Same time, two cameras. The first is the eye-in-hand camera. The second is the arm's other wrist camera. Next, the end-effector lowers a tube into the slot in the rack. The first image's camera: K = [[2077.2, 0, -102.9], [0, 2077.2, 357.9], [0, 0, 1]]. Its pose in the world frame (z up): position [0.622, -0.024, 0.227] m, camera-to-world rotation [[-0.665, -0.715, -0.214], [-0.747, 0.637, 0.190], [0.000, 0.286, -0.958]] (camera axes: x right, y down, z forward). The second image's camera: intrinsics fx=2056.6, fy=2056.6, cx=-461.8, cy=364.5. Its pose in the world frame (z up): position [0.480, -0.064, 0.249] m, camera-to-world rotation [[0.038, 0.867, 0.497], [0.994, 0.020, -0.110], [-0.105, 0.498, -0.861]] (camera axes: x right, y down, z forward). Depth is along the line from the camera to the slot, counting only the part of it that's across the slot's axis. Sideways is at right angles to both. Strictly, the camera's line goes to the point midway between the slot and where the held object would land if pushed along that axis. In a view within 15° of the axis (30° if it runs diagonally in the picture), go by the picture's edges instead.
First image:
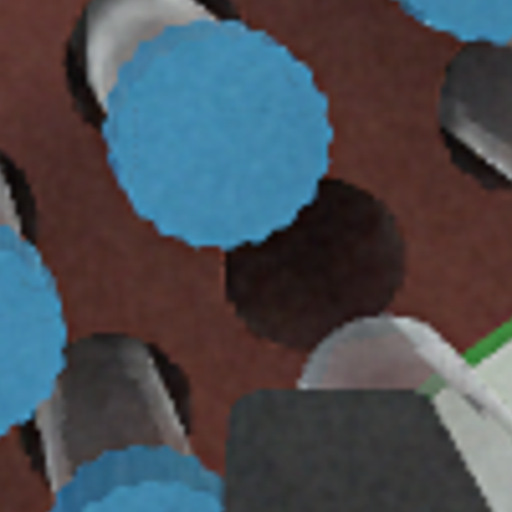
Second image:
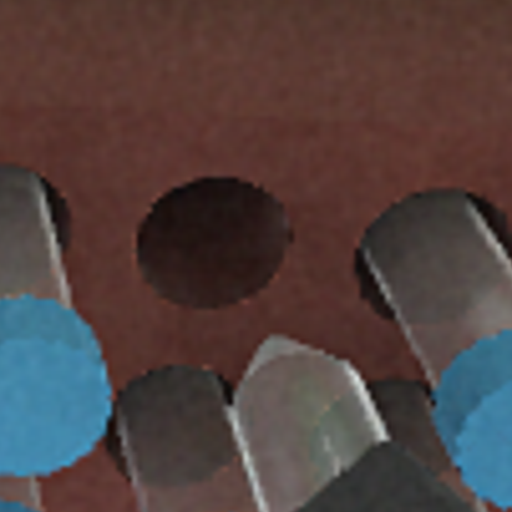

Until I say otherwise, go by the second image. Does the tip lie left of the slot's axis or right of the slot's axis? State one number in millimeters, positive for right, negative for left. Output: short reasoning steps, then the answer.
Tip at x=275, y=349, slot at x=212, y=245
Gap along the axis ≈ 20.4 mm
Pushed straight in, it lands at x=232, y=244
Its miss has a component of 18.9 px right
Scale that way ≈ 11.02 px/mm
Offset = 18.9 / 11.02 = 1.7 mm
Answer: 1.7
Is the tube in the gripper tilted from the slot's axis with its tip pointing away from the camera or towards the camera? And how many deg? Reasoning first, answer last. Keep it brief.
Tip at x=275, y=349
10 mm back along its center line: x=299, y=410
If it were straight, that would be at x=300, y=409
The difference has a component of 0.7 px away from the camera
At about 10.18 px/mm, that's 0.7 / 10.18 = 0.1 mm
Its rear end leans asin(0.1 / 10) = 1° that way, so its tip points towards the camera
Answer: Towards, 1°
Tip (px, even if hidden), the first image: x=350, y=354
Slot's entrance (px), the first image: x=313, y=265
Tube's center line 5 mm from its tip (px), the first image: x=365, y=375
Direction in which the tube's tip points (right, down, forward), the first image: [0.00, -0.27, 0.96]
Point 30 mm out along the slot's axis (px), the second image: x=276, y=407
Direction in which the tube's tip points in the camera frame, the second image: [0.11, -0.51, 0.85]
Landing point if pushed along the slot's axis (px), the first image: x=296, y=281
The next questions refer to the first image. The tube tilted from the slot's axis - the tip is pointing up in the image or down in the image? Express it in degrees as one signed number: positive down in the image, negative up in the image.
1
